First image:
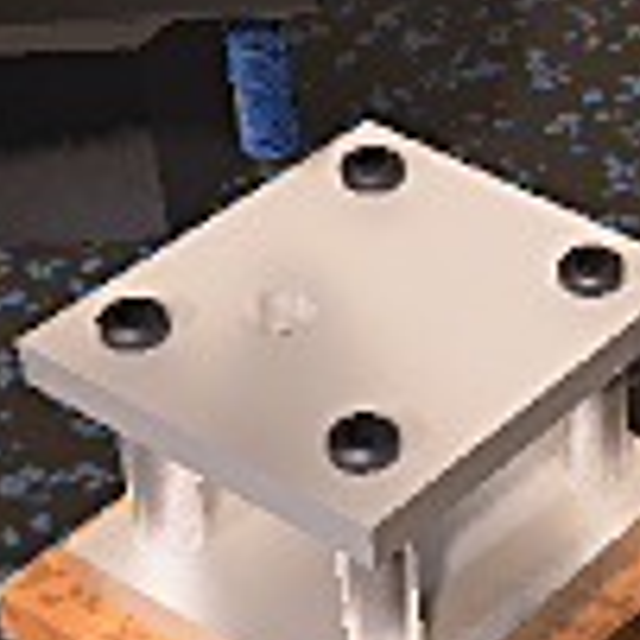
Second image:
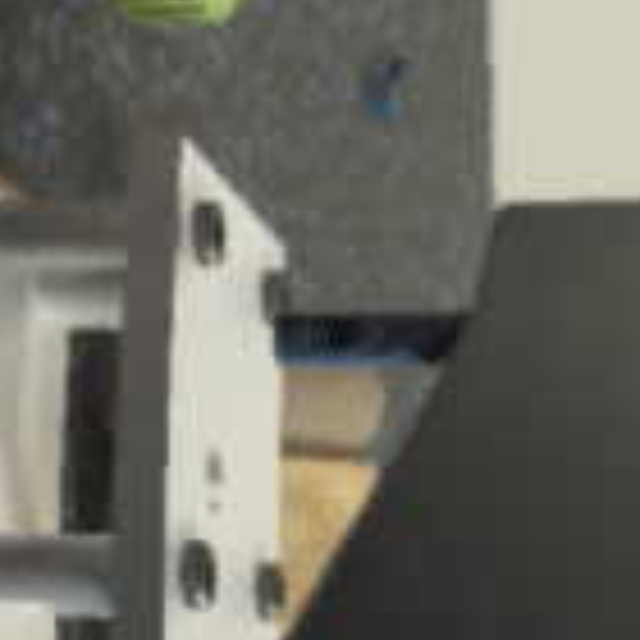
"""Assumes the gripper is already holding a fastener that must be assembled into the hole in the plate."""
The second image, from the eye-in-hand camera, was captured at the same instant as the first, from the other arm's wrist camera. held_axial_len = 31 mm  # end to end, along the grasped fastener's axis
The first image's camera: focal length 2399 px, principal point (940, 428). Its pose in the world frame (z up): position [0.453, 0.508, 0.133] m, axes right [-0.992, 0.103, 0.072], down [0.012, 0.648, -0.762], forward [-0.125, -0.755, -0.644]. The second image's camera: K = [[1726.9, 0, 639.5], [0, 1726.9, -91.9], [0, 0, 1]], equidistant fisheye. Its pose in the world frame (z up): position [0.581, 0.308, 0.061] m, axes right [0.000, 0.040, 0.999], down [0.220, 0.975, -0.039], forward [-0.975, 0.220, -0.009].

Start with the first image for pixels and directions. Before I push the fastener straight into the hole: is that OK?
No. Shift the fastener 1.0 mm left and 11.7 mm closer to the camera. Then slide it straight in.
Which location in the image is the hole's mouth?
(276, 311)
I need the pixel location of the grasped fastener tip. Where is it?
(269, 143)
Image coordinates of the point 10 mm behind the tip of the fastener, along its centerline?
(253, 22)
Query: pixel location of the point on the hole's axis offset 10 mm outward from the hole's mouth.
(261, 194)
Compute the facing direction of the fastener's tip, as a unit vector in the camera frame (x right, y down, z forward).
[-0.07, 0.76, 0.65]
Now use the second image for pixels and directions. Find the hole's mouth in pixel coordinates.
(214, 477)
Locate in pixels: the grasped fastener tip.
(277, 339)
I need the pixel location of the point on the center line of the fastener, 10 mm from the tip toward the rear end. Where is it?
(424, 339)
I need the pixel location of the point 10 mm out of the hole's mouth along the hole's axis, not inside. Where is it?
(352, 479)
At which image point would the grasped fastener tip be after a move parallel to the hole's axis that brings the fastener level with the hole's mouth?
(187, 339)
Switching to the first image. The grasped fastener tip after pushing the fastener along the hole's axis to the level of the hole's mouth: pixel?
(278, 215)
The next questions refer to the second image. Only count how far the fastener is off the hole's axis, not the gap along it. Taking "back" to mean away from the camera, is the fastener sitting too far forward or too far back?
too far forward
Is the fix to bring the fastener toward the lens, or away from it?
Away from the lens, 6.7 mm.
